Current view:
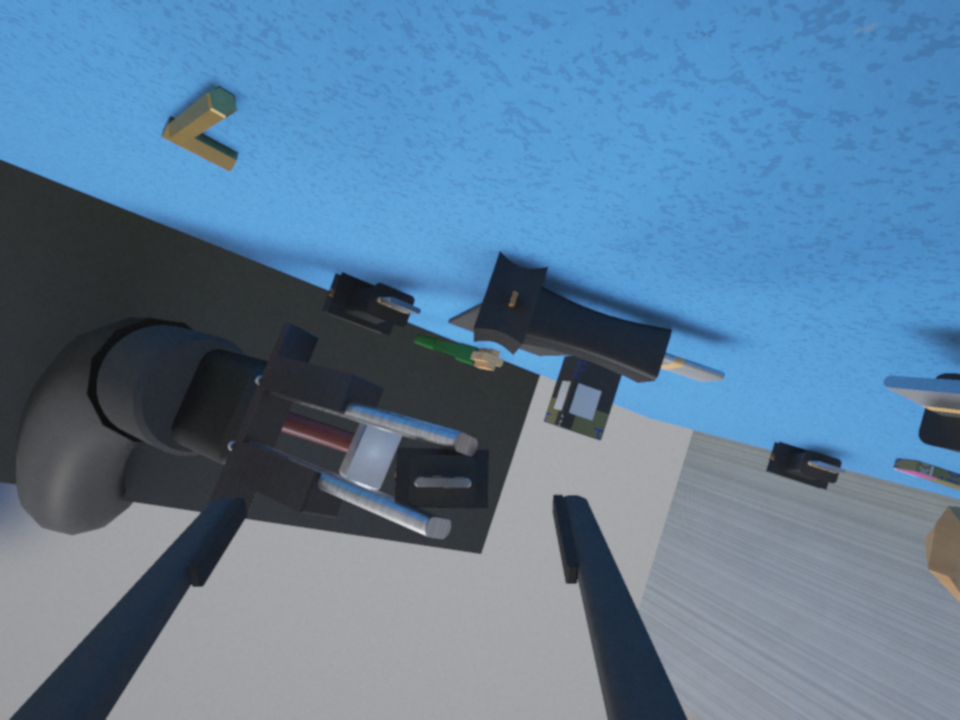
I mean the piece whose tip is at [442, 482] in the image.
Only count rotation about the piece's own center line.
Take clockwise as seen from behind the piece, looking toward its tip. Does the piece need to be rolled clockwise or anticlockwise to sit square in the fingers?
anticlockwise

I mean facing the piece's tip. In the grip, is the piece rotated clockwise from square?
no

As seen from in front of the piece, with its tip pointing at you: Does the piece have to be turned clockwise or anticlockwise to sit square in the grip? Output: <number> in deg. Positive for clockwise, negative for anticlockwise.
17
